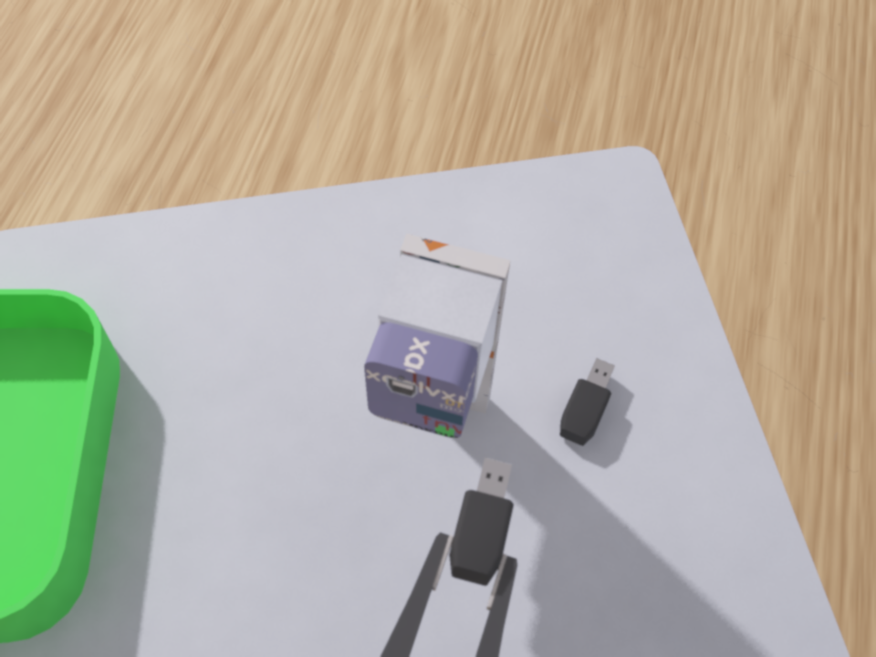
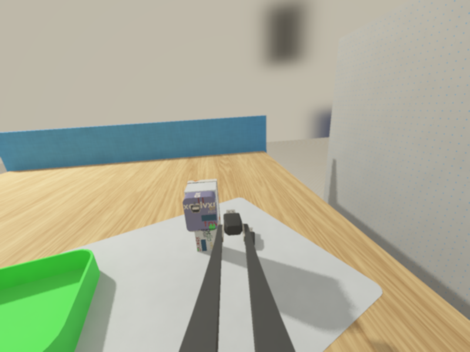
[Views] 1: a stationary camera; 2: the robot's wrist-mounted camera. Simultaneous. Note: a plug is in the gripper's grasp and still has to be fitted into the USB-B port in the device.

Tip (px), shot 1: [496, 466]
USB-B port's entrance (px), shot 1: [401, 387]
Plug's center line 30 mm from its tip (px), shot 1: [474, 560]
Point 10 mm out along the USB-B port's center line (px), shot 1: [391, 416]
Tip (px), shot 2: [230, 213]
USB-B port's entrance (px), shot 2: [195, 208]
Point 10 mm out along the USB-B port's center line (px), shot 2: [194, 213]
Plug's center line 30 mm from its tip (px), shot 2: [233, 227]
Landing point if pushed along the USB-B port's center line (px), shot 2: [229, 204]
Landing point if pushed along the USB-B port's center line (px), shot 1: [511, 416]

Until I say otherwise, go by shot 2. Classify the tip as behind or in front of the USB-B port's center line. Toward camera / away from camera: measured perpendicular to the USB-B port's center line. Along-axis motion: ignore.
In front

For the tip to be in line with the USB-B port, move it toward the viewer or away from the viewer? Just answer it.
Away

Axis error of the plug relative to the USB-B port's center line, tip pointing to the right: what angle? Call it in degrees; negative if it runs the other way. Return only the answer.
-1

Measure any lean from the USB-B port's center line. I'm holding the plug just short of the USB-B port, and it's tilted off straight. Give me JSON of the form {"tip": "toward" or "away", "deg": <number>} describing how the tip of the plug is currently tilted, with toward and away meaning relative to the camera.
{"tip": "away", "deg": 8}

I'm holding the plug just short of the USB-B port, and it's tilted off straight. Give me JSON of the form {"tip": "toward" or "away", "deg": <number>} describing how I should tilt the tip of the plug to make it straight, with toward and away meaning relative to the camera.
{"tip": "toward", "deg": 8}

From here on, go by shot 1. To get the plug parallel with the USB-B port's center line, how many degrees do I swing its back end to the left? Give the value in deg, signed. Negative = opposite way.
2

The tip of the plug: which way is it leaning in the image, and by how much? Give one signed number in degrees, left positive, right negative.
2°
